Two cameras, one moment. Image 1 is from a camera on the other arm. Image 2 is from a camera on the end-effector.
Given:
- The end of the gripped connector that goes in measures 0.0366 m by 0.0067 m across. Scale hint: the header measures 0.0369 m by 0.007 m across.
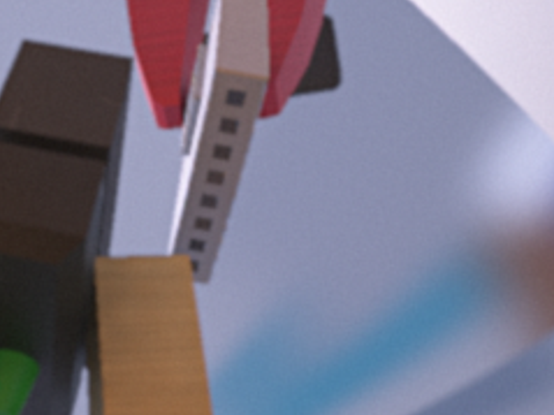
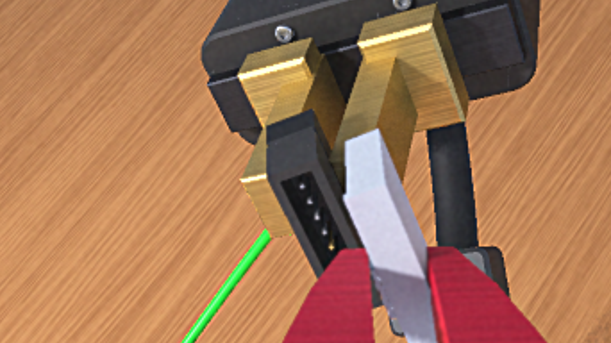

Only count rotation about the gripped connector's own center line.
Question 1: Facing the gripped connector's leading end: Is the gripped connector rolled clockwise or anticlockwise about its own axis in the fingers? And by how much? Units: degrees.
Clockwise, 21 degrees

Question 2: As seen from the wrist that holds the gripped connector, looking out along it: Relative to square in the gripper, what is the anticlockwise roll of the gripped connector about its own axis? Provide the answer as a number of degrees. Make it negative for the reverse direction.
21

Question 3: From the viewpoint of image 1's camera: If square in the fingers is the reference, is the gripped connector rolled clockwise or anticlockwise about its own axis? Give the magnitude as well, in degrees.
Clockwise, 21 degrees

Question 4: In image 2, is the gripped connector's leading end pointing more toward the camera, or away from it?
Away
